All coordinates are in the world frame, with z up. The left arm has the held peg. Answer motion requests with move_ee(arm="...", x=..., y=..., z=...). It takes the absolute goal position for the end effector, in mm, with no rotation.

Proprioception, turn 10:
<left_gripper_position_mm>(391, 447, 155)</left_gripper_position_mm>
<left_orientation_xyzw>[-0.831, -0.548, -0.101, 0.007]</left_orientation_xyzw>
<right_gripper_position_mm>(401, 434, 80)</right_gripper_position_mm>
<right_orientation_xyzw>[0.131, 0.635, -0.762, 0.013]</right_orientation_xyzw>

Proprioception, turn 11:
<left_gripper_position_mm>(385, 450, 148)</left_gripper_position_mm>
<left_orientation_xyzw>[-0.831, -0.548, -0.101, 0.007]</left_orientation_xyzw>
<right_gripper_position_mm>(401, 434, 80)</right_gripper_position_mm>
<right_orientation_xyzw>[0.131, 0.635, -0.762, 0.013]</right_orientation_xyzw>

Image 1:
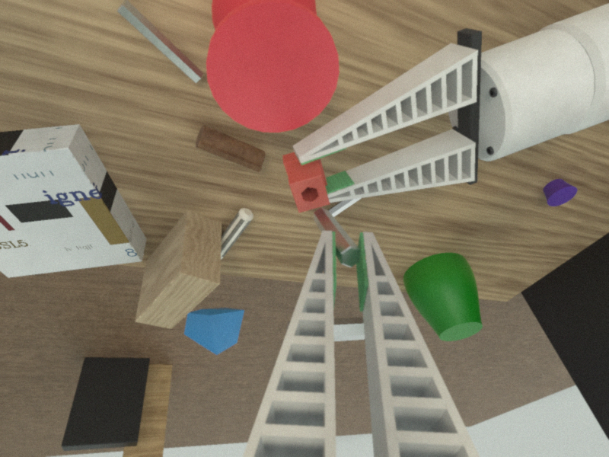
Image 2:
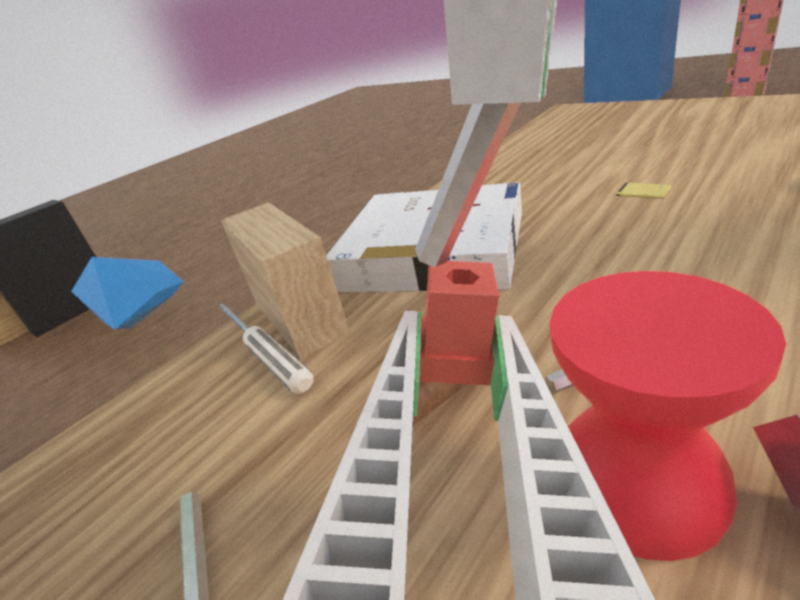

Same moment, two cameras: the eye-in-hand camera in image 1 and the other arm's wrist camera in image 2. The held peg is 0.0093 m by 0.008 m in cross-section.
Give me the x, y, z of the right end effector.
(401, 434, 80)
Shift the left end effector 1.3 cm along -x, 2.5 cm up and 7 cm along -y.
move_ee(arm="left", x=372, y=380, z=173)
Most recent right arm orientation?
[0.131, 0.635, -0.762, 0.013]
